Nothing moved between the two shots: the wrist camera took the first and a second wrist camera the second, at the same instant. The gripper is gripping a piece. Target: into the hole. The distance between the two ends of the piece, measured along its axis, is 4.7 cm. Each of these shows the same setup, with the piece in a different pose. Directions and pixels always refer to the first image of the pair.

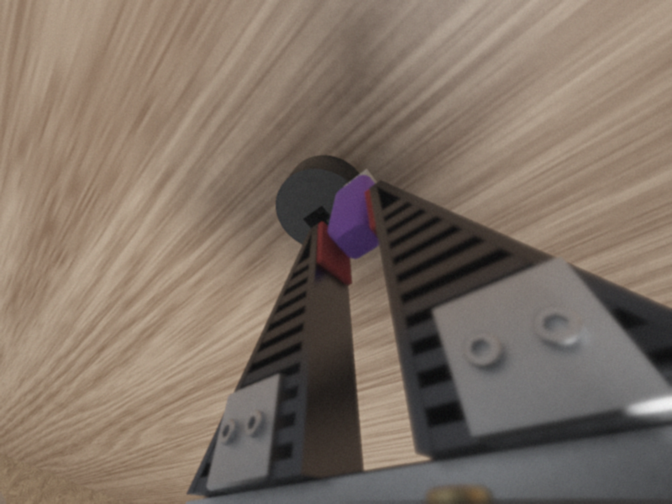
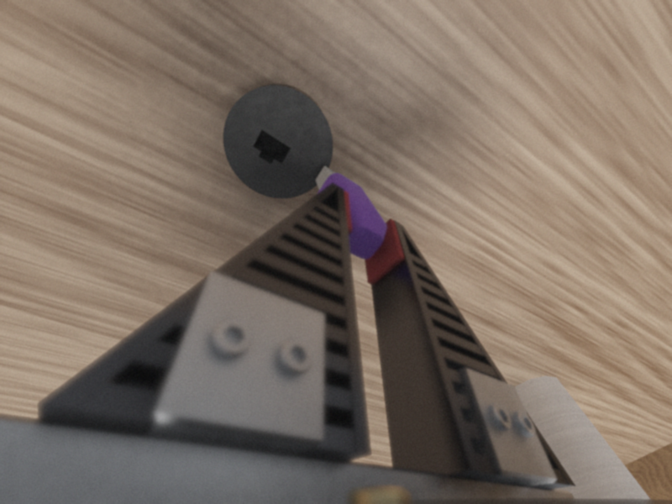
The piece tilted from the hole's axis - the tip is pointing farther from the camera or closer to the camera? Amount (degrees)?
5° farther

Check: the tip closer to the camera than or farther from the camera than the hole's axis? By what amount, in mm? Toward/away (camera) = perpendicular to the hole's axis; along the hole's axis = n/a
23 mm closer
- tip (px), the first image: [360, 183]
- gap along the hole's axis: 1 mm

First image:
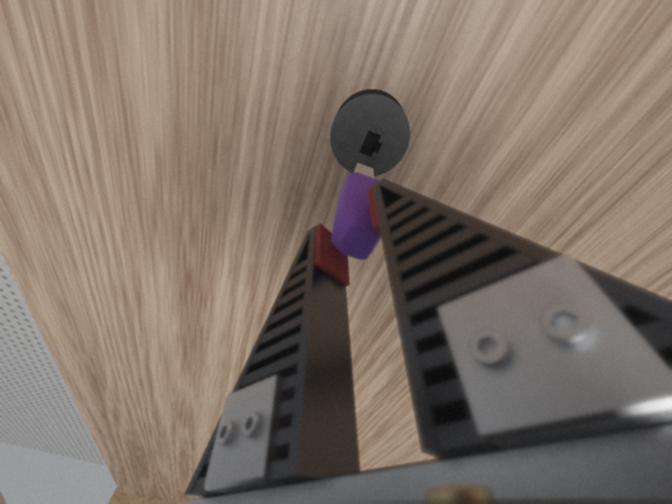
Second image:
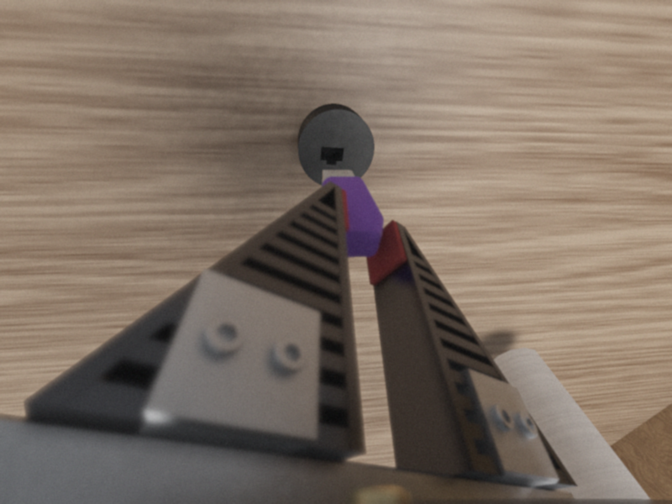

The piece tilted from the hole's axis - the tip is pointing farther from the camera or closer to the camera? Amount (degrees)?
1° farther

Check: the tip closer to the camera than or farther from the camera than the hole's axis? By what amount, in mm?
2 mm farther
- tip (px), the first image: [359, 178]
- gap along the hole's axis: 42 mm

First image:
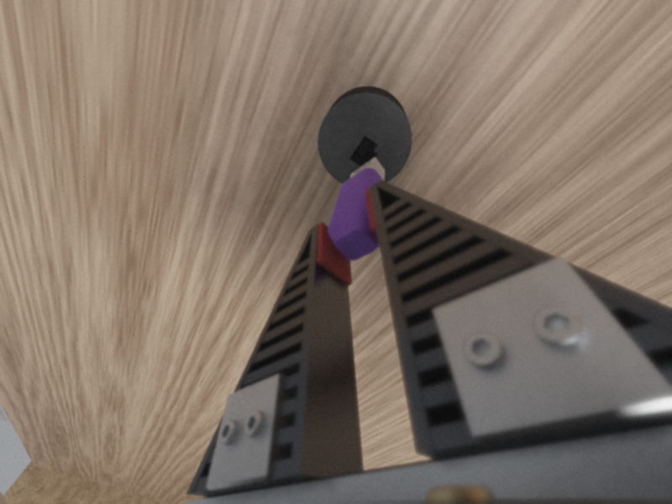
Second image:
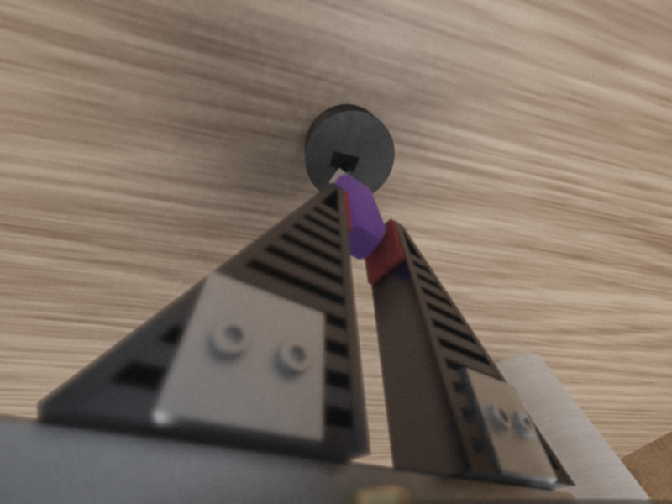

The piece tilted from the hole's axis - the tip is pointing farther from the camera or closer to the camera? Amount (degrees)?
3° closer

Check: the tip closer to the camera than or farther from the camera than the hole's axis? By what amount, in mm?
2 mm farther
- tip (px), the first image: [367, 171]
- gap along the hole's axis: 17 mm

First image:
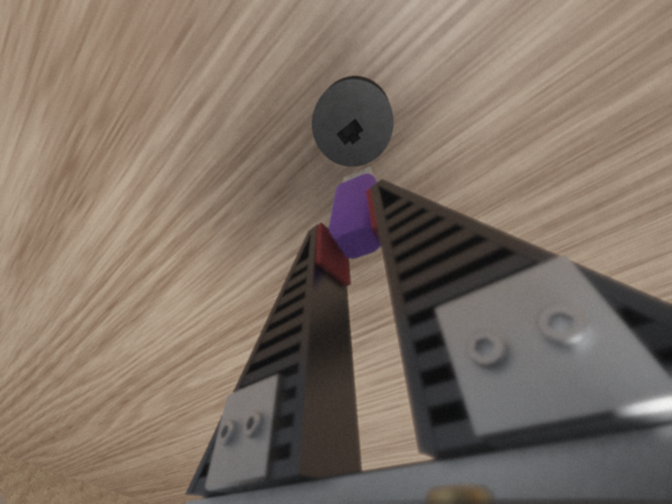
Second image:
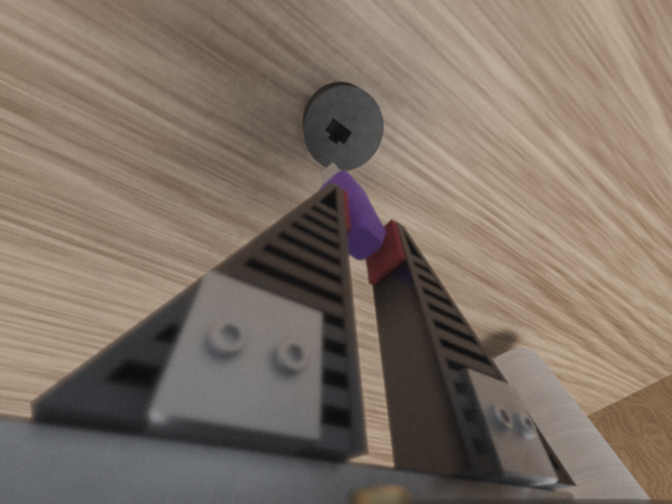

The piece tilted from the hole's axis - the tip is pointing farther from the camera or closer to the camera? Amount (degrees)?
1° farther

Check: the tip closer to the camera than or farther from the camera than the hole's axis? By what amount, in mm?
8 mm farther
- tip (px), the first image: [359, 179]
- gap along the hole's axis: 40 mm

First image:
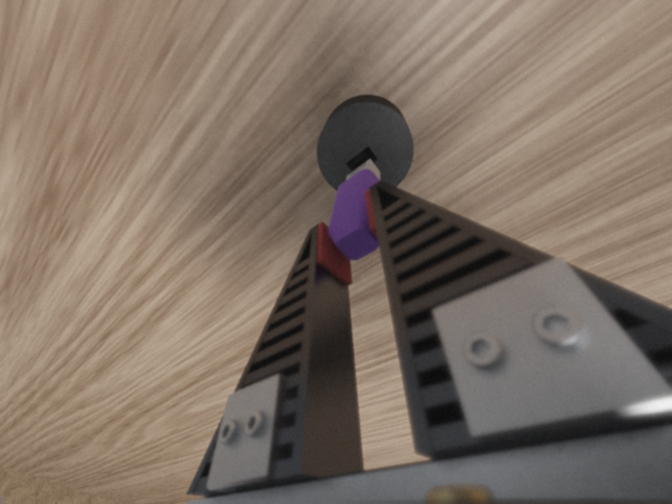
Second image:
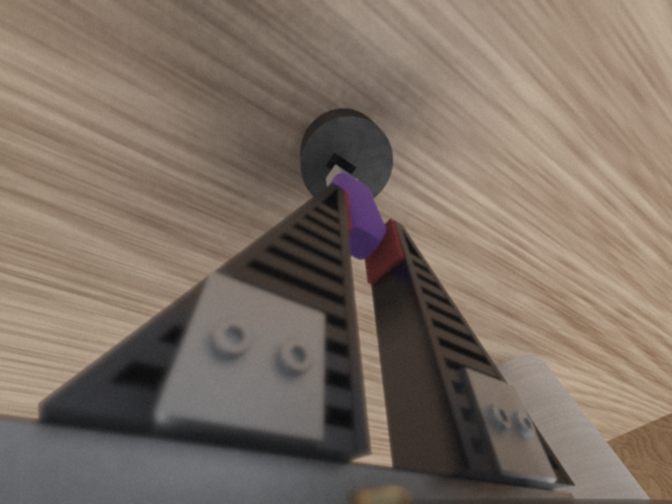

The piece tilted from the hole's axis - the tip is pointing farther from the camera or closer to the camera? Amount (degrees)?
2° closer

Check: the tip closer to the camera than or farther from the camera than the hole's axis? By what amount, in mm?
1 mm farther
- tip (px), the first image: [363, 173]
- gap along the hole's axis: 11 mm
